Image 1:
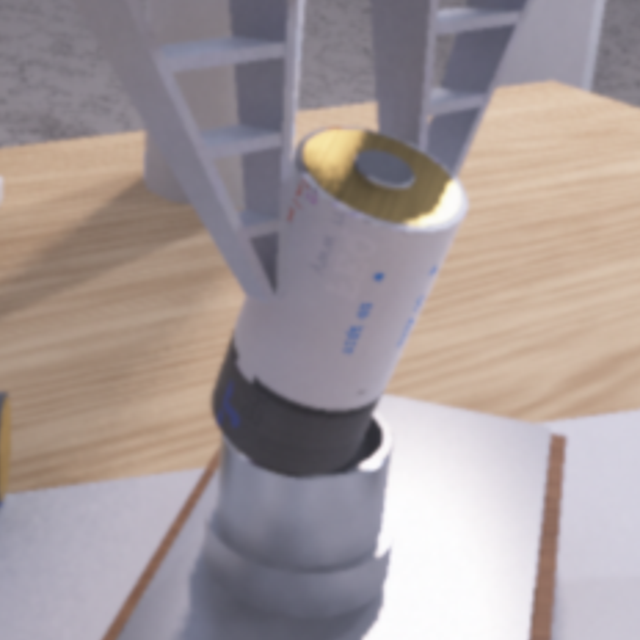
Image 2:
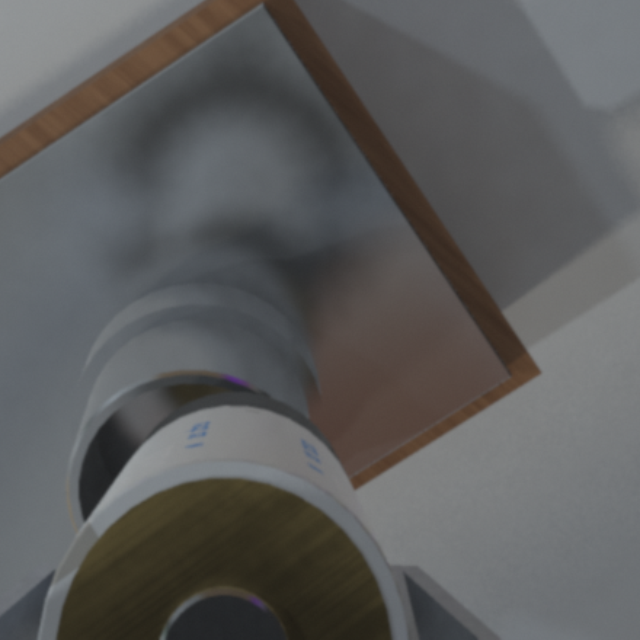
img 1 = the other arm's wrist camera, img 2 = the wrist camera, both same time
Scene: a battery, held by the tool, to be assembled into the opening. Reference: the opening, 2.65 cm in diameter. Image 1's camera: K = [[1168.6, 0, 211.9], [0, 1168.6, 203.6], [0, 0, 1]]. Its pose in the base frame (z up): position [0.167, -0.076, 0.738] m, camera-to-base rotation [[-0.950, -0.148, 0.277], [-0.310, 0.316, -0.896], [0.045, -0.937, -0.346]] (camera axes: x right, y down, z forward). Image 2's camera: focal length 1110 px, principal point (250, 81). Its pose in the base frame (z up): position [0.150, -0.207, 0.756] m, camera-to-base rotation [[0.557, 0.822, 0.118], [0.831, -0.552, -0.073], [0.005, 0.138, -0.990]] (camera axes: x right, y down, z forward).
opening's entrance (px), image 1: (307, 428)
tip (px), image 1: (285, 417)
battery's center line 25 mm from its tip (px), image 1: (330, 305)
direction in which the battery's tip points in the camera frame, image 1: [-0.24, 0.80, 0.55]
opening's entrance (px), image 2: (191, 491)
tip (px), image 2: (236, 509)
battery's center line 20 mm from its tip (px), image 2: (232, 551)
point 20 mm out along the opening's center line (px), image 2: (182, 593)
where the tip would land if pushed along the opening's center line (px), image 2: (236, 492)
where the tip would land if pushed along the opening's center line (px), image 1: (283, 437)

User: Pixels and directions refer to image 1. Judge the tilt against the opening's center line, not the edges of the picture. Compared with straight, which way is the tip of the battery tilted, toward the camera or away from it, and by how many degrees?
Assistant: Away from the camera, 13°

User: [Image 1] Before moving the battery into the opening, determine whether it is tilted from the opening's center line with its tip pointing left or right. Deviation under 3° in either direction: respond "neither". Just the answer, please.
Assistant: left

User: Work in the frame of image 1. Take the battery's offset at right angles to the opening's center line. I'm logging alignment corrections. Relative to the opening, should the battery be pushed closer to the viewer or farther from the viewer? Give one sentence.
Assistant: It should be pushed farther from the viewer.
